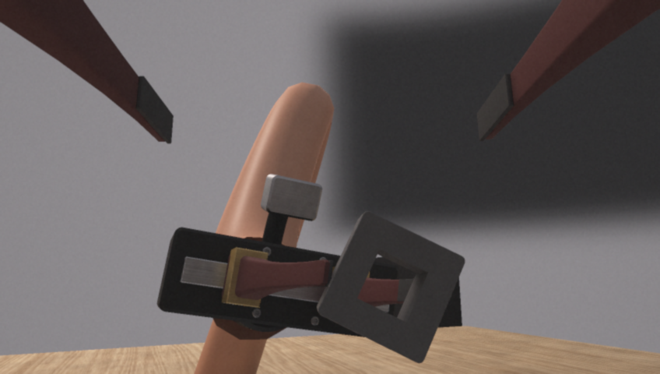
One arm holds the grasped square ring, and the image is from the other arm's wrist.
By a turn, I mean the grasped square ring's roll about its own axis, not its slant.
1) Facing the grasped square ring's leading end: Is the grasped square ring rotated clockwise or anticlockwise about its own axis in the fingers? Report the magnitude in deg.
17° clockwise
